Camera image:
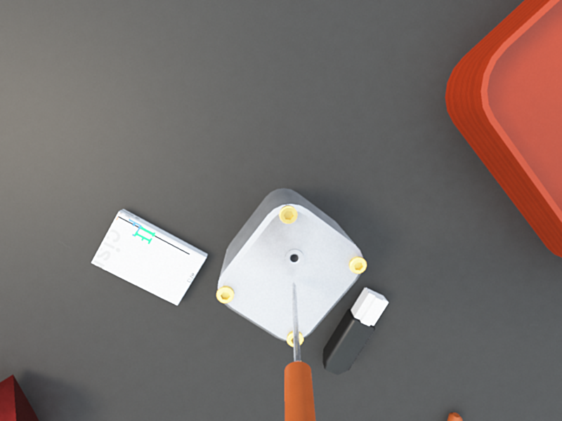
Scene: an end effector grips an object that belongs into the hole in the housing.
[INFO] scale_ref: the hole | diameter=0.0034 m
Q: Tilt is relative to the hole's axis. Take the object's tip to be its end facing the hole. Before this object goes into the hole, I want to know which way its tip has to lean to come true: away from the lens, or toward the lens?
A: Away from the lens
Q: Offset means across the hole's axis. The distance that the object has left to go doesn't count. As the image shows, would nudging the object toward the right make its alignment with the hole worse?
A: No
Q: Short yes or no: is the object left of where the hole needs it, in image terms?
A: Yes
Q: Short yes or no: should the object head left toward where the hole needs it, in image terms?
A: No
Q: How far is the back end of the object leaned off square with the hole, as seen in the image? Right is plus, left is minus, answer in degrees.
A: -6.6°
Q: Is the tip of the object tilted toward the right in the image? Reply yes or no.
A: yes
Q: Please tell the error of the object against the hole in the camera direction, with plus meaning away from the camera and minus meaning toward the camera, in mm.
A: +8.3 mm
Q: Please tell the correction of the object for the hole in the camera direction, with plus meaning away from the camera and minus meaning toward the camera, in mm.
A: -8.3 mm
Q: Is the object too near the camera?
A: No
